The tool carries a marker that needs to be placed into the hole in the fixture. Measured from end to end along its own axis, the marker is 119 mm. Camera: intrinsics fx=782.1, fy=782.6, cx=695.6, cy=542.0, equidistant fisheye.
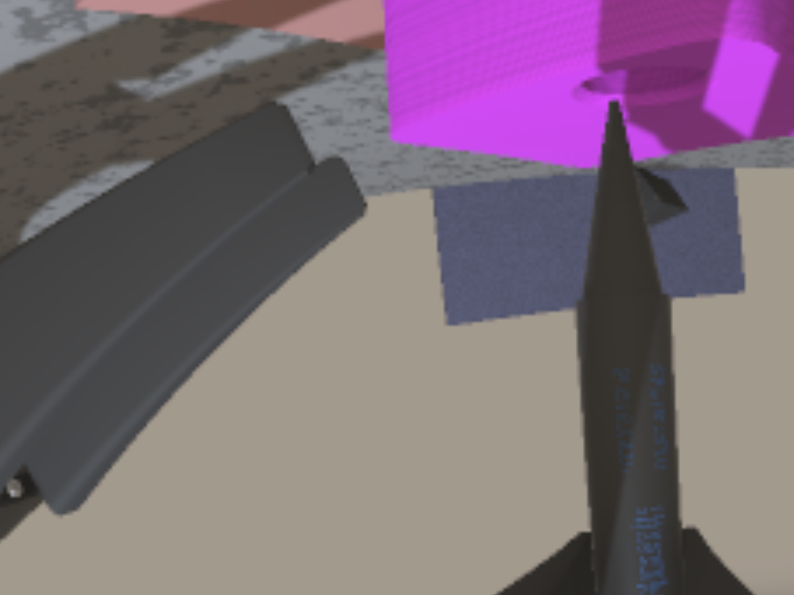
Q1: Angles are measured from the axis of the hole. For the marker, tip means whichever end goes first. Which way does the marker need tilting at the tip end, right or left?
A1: Left
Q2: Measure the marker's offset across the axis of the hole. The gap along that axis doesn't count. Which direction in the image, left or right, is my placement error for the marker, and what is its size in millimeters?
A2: Left, 5.8 mm
